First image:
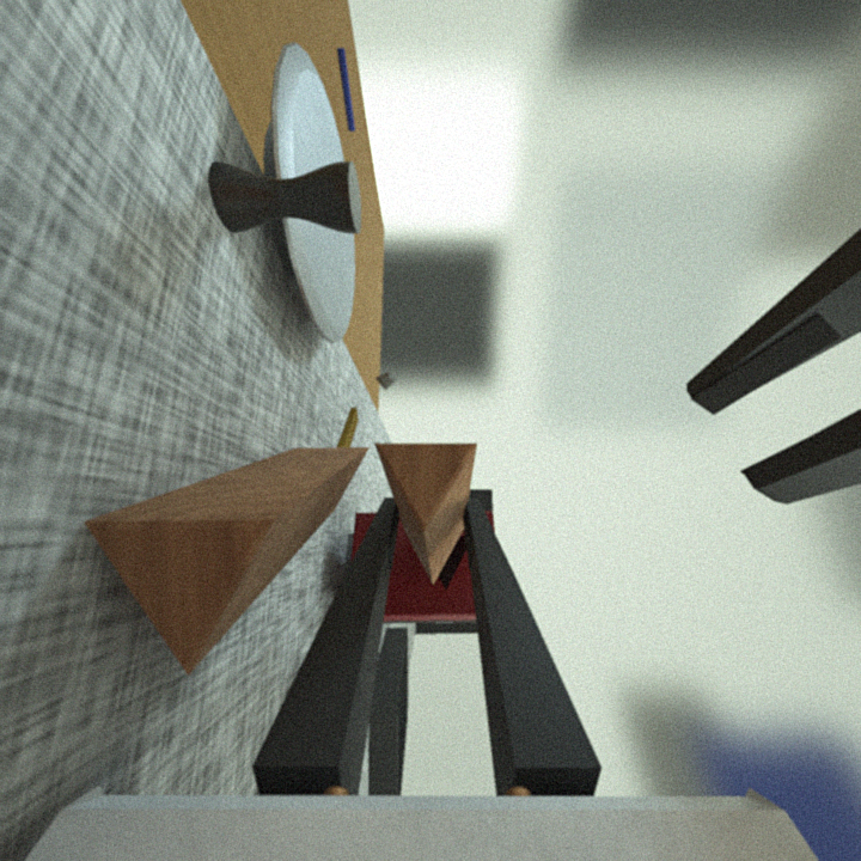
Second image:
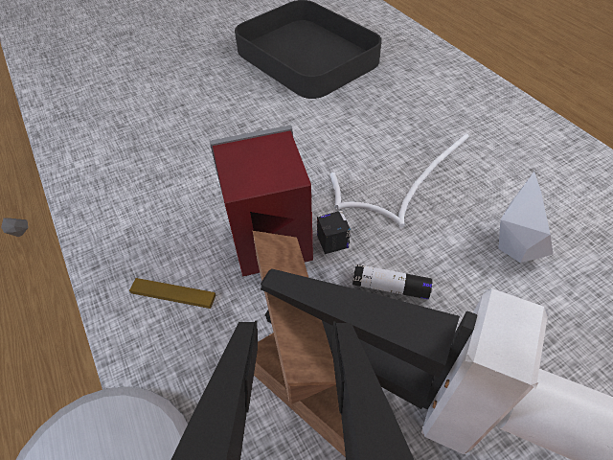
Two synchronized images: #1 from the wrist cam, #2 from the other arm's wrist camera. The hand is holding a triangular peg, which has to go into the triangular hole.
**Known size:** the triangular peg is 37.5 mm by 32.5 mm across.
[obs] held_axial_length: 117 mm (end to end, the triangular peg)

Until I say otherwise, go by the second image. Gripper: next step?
Move the triangular peg 2 mm right and 7 mm towards the camera. Then push it straight in.
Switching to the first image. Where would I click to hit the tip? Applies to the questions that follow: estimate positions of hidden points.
(433, 547)
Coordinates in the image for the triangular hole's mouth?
(445, 553)
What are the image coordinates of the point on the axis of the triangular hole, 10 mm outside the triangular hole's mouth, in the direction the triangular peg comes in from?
(445, 550)
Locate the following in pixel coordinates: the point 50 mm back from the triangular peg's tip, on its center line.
(431, 524)
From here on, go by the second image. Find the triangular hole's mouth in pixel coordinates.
(267, 225)
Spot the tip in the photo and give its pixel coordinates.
(268, 241)
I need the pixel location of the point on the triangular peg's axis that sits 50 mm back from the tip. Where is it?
(282, 298)
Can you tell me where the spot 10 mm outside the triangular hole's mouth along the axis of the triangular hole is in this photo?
(270, 235)
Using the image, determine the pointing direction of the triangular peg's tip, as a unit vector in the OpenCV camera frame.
[-0.24, -0.77, 0.59]
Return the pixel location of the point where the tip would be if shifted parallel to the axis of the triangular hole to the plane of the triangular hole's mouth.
(266, 232)
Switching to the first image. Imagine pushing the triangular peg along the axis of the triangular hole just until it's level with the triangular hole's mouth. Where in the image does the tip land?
(433, 550)
